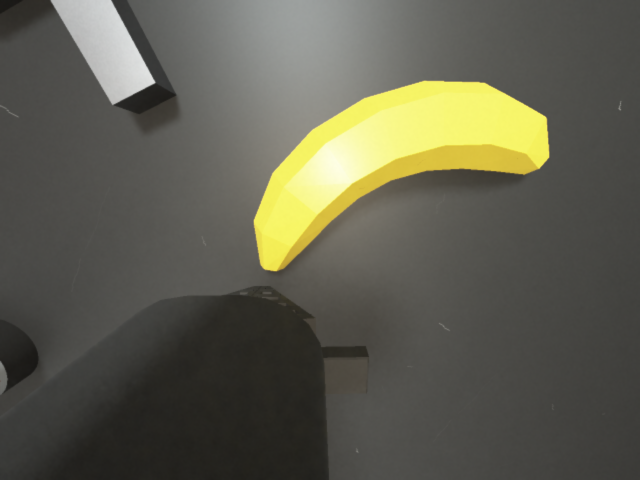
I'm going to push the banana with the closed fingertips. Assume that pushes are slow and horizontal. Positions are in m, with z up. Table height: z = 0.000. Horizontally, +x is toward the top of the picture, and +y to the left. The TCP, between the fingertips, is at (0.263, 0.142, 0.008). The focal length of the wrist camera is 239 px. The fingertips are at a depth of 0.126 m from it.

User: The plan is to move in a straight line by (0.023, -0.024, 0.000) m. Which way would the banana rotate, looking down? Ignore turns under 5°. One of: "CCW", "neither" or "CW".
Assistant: neither
